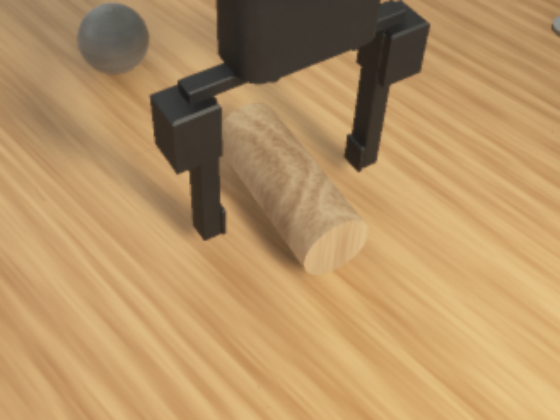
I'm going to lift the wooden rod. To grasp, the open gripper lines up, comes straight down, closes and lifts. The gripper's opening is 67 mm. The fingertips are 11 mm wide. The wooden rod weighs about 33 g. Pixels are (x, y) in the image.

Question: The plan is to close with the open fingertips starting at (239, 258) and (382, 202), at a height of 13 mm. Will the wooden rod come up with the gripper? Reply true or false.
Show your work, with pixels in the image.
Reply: Way in: clear.
The fingers overlap it by 17 mm from their tips.
Width at the pads: 29 mm
Once gripped, the pads press on it head-on.
Weight: about 33 g
Center of mass: (288, 184), 25 mm horizontally from the middle of where it's gripped
The pads can hold that.
Answer: true
